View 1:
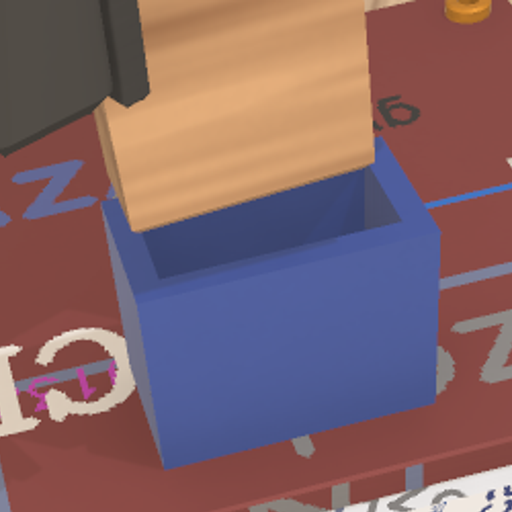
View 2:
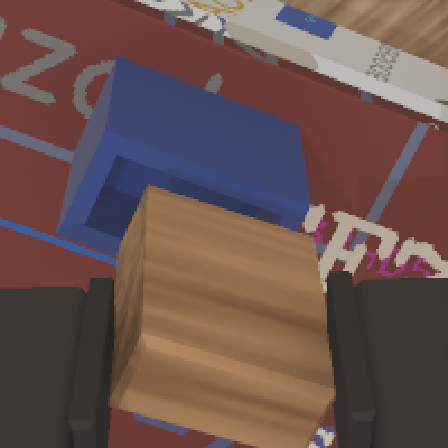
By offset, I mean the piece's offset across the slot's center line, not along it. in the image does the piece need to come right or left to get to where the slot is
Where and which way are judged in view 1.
right

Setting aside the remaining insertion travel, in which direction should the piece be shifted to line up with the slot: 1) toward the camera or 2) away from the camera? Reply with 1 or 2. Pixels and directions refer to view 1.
2

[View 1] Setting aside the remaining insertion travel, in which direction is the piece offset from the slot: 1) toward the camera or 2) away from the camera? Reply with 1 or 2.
1

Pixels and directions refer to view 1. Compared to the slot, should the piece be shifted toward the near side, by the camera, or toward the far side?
Toward the far side, 3.8 mm.

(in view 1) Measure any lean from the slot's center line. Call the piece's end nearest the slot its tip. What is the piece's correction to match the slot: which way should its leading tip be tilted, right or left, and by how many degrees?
Left, 3 degrees

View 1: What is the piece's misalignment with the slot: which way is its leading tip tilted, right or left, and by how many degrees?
Right, 3 degrees

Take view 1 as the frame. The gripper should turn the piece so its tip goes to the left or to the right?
So the tip goes to the left.

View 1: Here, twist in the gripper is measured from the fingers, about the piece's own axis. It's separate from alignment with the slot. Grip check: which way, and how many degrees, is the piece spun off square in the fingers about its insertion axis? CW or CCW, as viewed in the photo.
CW 23°

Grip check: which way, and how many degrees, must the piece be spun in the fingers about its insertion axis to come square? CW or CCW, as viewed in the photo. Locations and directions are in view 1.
CCW 23°

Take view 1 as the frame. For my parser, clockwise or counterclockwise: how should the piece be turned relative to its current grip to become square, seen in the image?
counterclockwise
